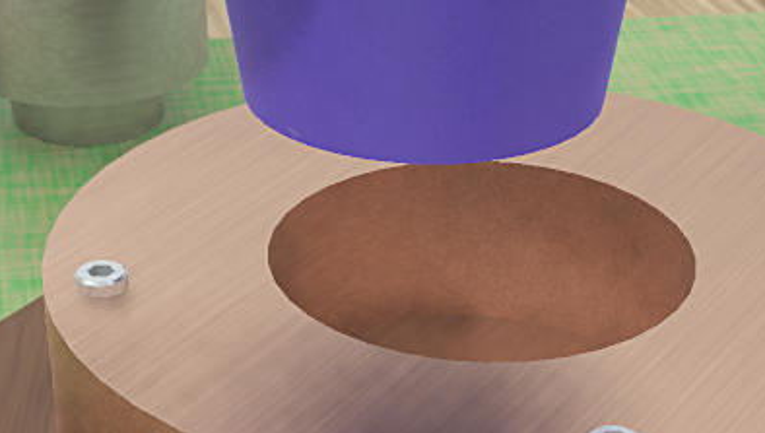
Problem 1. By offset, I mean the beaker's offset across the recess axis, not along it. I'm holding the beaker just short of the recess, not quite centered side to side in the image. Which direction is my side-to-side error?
Leftward.

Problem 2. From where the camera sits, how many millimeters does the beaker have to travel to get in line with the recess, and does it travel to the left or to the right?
8.5 mm, to the right

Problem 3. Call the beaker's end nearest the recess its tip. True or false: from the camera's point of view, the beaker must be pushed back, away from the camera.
True
